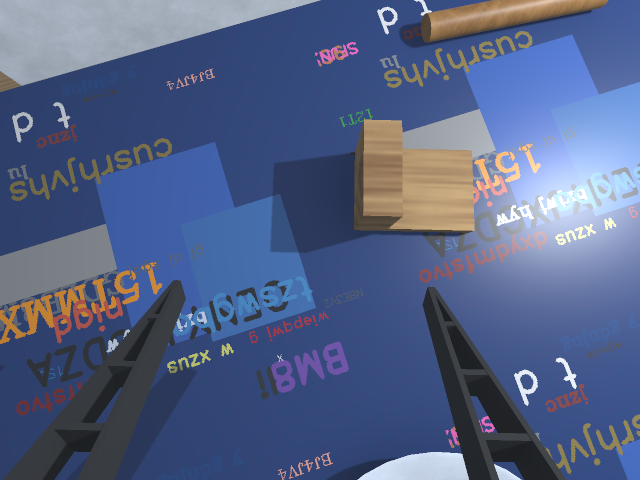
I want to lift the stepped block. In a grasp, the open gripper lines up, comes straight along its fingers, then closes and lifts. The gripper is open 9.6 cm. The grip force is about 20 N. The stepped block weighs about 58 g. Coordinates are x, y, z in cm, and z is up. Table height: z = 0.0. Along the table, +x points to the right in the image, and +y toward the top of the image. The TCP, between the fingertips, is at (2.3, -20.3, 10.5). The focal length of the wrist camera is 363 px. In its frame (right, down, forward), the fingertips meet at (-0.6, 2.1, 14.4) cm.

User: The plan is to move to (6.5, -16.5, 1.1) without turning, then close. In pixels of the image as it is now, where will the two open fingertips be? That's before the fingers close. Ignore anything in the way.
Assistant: (300, 231) and (443, 234)

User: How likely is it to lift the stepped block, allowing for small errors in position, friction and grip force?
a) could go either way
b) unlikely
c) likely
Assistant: b

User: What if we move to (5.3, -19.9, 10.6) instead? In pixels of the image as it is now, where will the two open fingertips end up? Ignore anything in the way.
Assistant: (257, 279) and (497, 285)

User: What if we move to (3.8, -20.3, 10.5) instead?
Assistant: (221, 289) and (462, 295)

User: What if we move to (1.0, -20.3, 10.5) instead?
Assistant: (150, 289) and (391, 295)

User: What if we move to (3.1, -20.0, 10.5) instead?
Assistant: (203, 281) and (444, 288)
